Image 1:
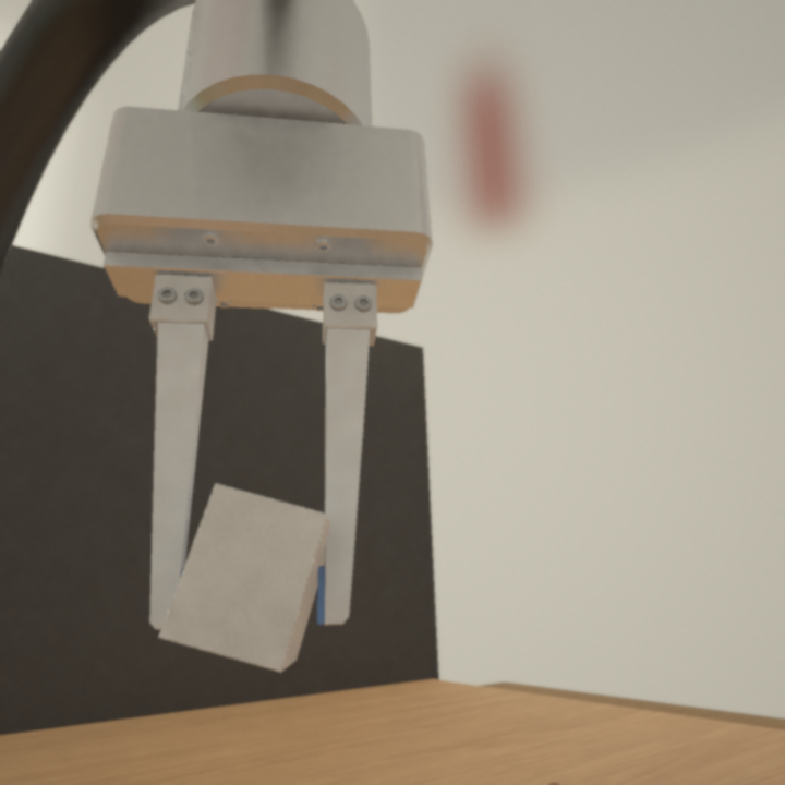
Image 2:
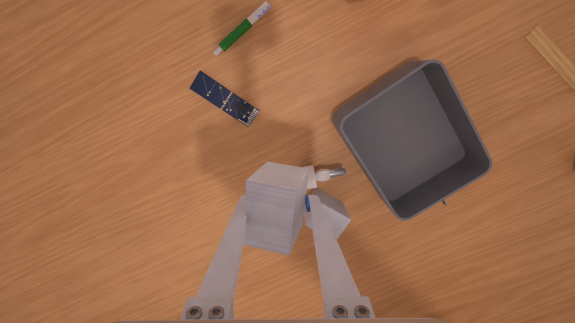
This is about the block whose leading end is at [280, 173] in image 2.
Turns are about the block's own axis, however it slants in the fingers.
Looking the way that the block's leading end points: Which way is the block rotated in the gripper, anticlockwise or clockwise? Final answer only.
Anticlockwise
